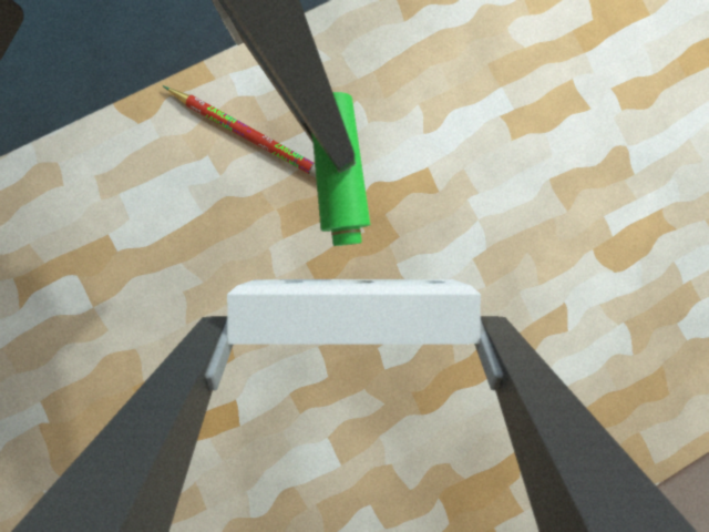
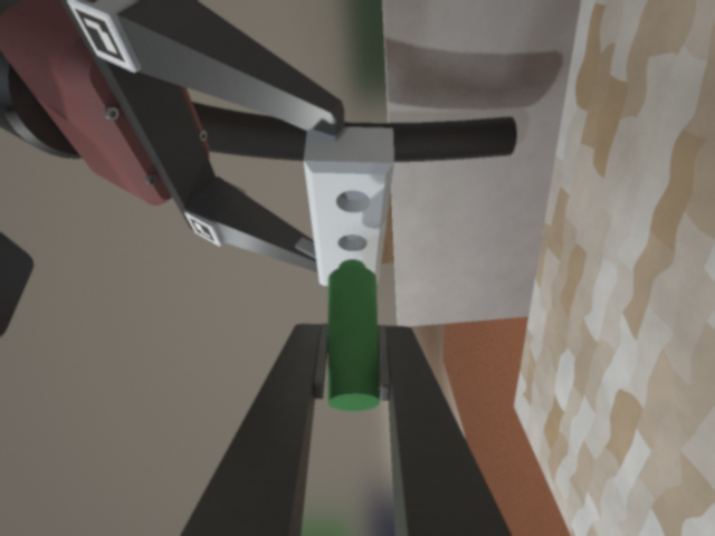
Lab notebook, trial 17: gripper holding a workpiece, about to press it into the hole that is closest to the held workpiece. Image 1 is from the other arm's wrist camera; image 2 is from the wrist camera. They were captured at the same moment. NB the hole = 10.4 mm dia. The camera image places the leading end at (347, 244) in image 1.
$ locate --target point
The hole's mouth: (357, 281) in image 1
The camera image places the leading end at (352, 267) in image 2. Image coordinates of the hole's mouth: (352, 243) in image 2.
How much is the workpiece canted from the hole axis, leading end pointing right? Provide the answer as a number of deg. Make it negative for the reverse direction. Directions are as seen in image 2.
-2
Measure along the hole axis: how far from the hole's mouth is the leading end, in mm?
11 mm
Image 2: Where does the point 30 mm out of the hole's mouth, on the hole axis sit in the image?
(350, 324)
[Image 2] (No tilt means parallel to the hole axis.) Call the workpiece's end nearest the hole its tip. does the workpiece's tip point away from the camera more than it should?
yes
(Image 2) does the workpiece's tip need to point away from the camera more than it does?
no
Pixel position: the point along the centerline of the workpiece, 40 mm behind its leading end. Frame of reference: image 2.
(353, 387)
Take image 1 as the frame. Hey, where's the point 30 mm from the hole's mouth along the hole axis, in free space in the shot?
(357, 183)
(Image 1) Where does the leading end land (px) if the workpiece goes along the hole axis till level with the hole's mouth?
(347, 281)
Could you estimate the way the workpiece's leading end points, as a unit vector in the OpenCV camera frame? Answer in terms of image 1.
[0.12, 0.99, 0.01]
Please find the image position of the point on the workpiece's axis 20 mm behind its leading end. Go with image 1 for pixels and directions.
(340, 179)
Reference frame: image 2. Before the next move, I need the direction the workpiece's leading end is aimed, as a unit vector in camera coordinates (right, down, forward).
[-0.02, -0.80, 0.60]
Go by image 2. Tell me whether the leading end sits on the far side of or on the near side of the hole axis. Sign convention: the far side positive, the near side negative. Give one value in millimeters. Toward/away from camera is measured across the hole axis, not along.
-3
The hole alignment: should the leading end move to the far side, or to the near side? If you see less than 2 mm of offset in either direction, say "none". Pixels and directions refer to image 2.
Far side
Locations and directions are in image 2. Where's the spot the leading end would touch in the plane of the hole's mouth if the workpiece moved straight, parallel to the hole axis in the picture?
(352, 238)
